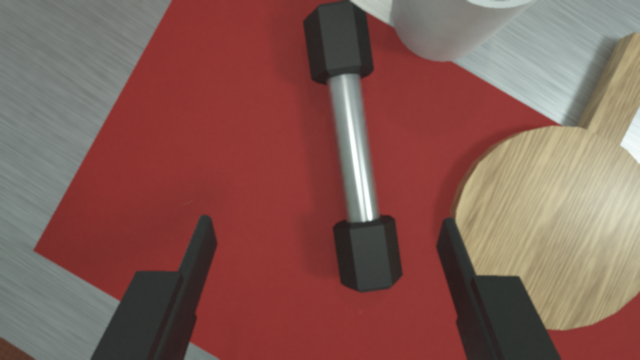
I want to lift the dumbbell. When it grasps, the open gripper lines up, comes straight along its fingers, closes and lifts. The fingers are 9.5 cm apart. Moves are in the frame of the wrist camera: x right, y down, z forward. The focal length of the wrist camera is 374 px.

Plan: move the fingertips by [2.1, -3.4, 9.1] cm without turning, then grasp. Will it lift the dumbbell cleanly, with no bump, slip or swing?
No
